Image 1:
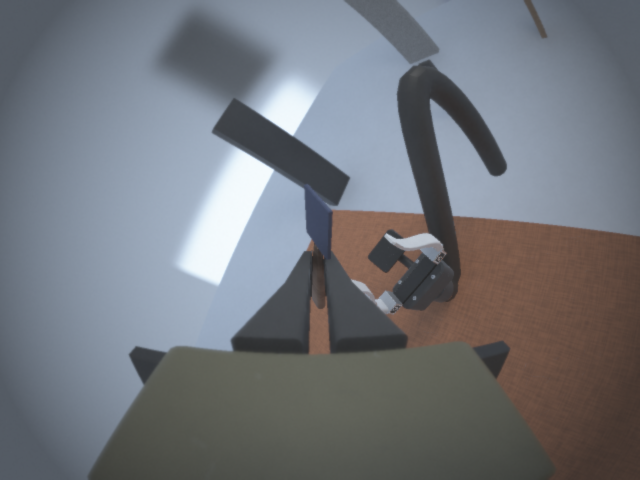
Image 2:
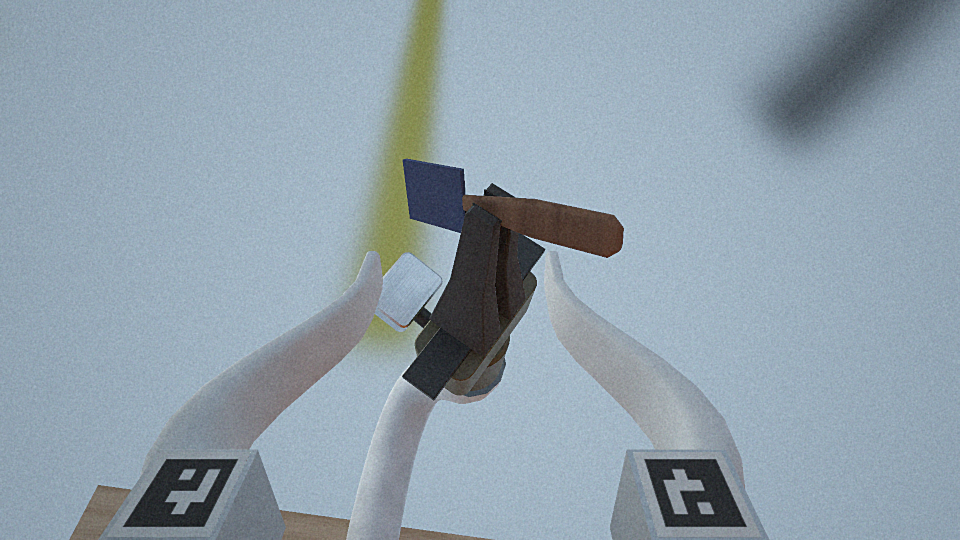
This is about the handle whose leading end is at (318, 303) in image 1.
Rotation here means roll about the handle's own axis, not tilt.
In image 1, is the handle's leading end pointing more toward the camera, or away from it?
away
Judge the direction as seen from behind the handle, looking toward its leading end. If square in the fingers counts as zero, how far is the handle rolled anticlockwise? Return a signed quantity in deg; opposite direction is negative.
27
